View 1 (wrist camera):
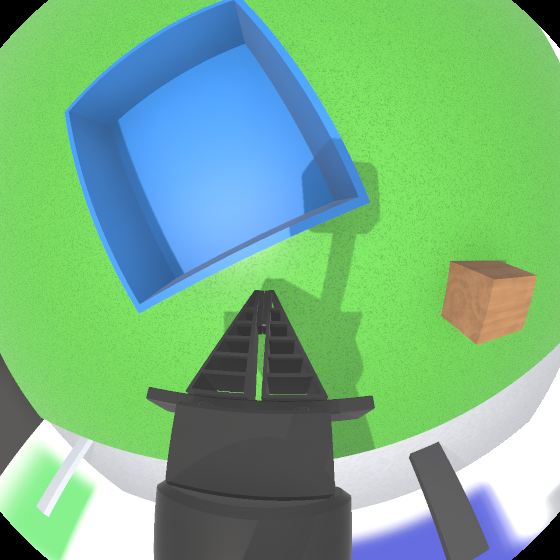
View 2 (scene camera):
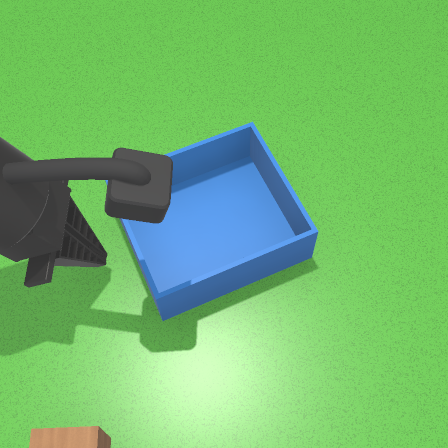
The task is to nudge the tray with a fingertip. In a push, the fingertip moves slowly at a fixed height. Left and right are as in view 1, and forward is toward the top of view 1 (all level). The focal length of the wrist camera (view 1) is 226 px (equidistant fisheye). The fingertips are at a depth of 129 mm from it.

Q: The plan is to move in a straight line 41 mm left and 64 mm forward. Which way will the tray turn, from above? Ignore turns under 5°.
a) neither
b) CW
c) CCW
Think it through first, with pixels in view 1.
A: The push goes from (264, 295) to (190, 185).
In view 1, it goes mostly up.
The center of mass is at (195, 142).
The push's line passes left of the center of mass.
Pushing up, left of the center of mass, turns it clockwise.
Answer: b
